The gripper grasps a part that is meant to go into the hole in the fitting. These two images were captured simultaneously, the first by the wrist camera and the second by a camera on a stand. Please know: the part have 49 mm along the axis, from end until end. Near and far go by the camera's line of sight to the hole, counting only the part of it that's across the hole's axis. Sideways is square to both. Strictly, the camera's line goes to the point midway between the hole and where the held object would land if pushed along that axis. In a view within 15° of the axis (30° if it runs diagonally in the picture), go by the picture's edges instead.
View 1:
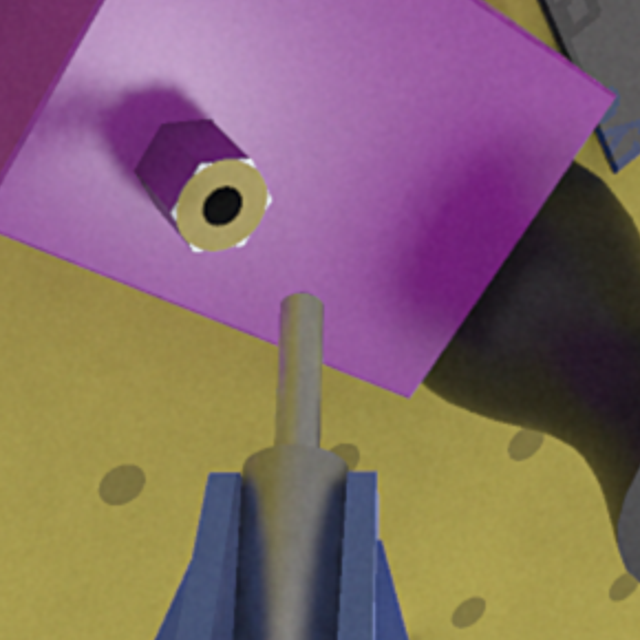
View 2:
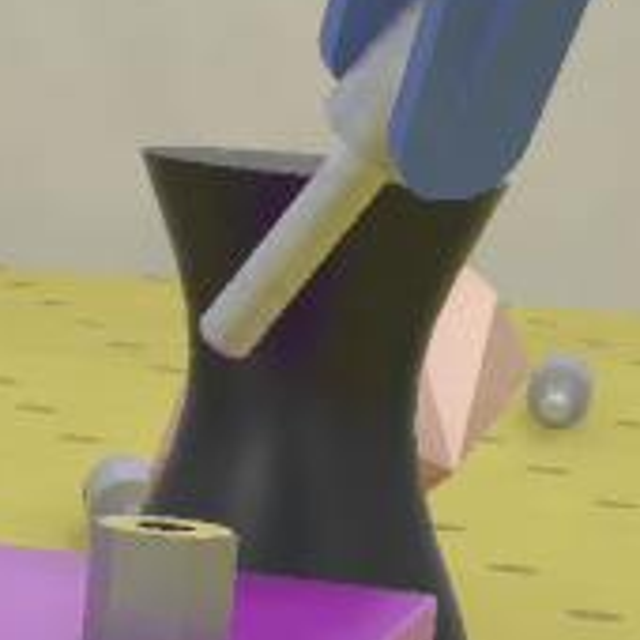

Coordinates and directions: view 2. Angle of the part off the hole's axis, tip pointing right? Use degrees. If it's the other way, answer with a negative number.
-31
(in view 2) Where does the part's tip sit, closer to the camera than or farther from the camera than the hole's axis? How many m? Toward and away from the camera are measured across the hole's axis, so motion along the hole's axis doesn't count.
0.003 m farther
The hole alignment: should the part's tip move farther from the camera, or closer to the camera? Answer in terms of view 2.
closer
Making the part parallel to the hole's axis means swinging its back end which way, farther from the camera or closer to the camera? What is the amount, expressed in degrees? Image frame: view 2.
17° farther
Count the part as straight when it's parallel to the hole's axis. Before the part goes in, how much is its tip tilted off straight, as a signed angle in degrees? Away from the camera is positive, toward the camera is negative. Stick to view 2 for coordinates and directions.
+17°
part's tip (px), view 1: (302, 301)
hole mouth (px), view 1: (222, 206)
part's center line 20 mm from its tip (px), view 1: (295, 492)
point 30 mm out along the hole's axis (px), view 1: (377, 373)
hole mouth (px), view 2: (165, 527)
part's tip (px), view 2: (218, 343)
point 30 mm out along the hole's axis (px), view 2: (207, 90)
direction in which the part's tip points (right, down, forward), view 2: [-0.57, 0.70, 0.43]
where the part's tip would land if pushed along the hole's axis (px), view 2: (200, 524)
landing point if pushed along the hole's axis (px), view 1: (242, 235)
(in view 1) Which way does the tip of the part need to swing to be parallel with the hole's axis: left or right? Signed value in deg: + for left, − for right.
35
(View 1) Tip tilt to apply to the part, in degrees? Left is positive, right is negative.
+35°
